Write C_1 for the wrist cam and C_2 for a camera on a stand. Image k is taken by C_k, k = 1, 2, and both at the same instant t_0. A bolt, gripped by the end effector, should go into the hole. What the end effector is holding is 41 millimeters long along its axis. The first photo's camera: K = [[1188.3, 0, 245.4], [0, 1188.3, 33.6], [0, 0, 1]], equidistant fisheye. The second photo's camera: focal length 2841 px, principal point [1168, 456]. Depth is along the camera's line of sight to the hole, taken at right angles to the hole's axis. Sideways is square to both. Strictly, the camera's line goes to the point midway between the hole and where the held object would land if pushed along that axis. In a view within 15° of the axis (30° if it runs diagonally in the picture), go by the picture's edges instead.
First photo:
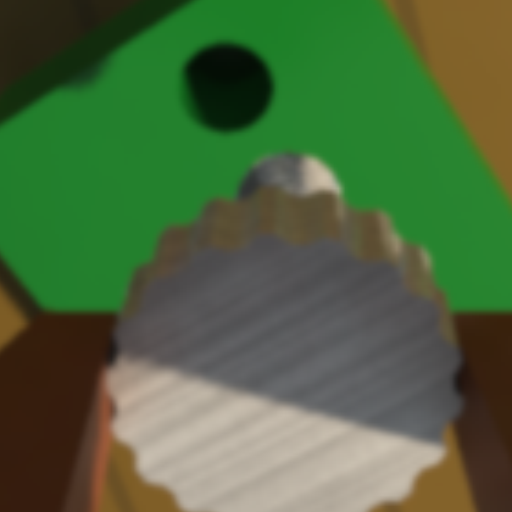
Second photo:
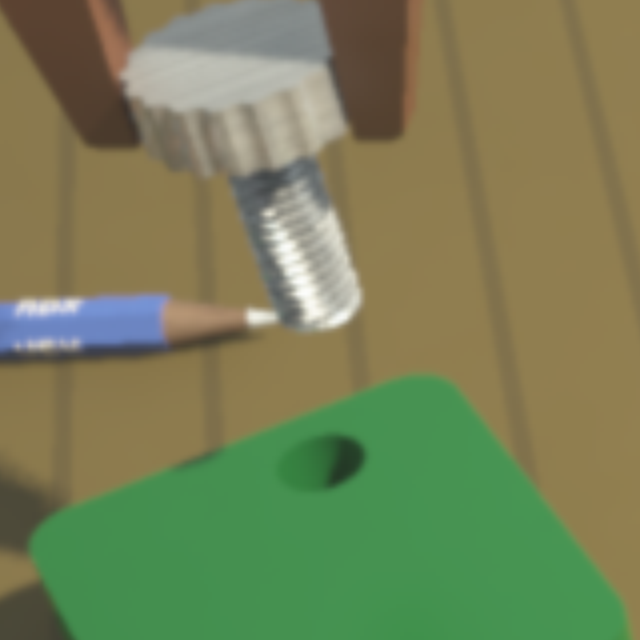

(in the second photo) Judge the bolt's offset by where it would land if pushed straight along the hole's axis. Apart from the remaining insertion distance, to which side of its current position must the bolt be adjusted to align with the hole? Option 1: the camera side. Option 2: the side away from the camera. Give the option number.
2
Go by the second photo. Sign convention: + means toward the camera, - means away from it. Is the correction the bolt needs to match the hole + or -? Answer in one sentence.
The correction is -.
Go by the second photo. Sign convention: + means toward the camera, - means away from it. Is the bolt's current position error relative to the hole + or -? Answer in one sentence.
The error is +.
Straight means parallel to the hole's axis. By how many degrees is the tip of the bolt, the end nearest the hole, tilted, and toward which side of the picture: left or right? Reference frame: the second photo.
1.7° to the right
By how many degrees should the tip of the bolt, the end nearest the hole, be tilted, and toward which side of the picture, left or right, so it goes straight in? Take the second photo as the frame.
1.7° to the left
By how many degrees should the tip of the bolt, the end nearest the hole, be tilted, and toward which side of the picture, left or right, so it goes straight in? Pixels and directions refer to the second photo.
1.7° to the left
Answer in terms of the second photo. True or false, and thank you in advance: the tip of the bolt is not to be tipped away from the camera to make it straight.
False
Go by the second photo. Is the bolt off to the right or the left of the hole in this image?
The right
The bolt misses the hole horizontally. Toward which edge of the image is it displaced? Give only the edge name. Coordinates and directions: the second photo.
right
